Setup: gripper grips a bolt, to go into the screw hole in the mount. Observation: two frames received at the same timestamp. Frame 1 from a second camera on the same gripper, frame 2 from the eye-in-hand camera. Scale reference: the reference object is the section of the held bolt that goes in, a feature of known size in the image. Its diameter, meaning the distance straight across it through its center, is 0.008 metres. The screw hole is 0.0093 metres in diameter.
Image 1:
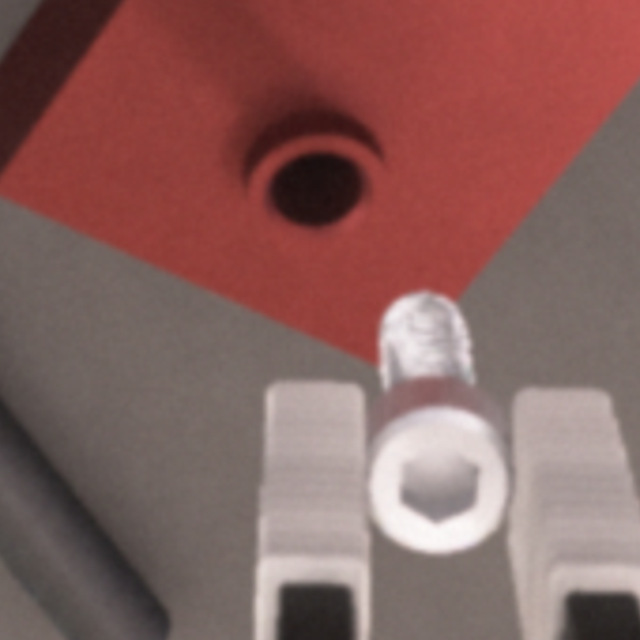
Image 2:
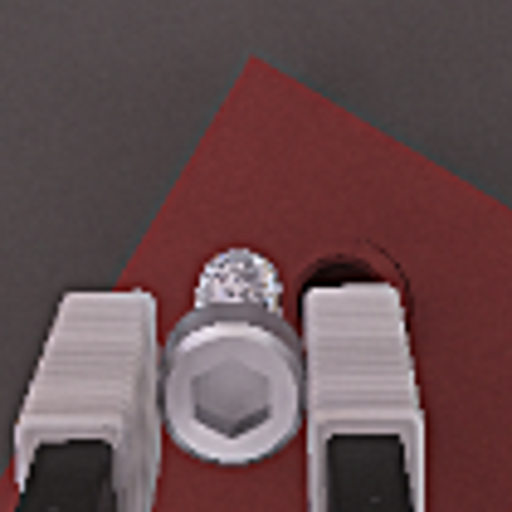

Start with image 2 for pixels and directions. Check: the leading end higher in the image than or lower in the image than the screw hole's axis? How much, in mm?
2.1 mm higher
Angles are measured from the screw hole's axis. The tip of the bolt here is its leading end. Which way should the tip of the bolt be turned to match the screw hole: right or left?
Right
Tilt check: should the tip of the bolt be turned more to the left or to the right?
right
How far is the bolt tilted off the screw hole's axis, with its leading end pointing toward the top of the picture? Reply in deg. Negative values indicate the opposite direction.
17
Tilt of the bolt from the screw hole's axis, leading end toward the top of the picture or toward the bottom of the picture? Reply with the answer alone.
up
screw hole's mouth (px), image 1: x=318, y=195
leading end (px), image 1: x=423, y=331
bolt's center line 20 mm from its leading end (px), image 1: x=432, y=426
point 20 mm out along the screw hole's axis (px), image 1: x=344, y=326
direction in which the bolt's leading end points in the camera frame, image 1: [0.03, -0.19, 0.98]
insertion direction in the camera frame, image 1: [-0.10, -0.47, 0.88]
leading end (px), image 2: x=239, y=288
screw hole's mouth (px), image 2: x=339, y=306
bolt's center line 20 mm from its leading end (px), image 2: x=234, y=355
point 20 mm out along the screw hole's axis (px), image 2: x=317, y=309
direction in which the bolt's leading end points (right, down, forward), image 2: [0.02, -0.29, 0.96]
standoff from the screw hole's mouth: 18.7 mm
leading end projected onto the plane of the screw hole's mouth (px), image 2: x=267, y=287
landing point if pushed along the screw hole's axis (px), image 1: x=393, y=209
